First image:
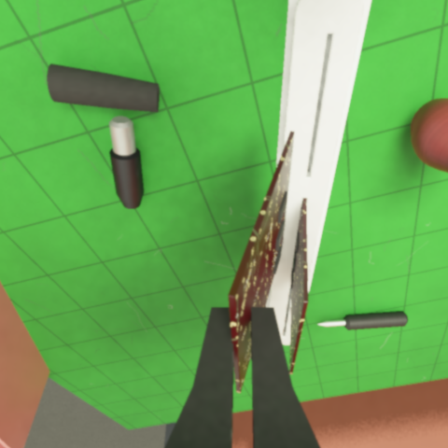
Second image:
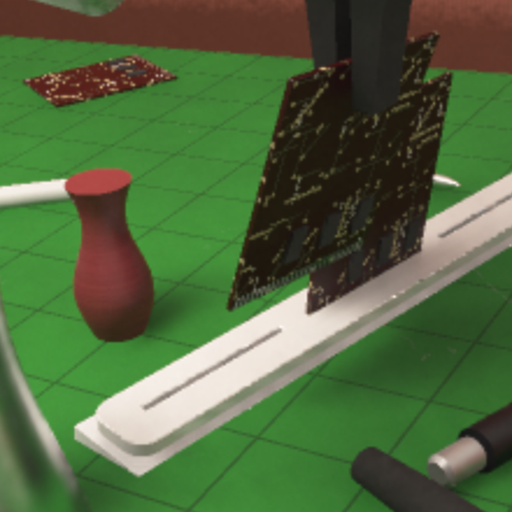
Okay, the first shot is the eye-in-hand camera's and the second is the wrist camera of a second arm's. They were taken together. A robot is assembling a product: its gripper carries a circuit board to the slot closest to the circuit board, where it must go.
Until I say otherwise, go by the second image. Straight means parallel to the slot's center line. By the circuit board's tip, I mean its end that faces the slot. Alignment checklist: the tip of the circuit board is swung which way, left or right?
left

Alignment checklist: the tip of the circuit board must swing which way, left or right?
right

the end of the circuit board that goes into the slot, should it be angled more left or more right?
right

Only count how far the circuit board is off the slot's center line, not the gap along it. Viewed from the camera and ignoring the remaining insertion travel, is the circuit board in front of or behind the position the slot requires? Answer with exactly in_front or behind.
behind

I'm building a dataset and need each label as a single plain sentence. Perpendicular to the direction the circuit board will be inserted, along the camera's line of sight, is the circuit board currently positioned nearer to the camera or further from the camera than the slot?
It is positioned further from the camera.

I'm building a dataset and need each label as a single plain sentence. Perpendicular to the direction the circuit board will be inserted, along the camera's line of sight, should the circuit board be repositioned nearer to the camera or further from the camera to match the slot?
It should be repositioned nearer to the camera.

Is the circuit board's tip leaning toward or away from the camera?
It's leaning away from the camera.

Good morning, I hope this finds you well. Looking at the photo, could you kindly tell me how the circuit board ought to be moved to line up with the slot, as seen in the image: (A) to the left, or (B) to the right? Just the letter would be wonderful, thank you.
A

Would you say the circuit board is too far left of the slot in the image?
No

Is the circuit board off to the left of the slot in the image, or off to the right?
It's off to the right.
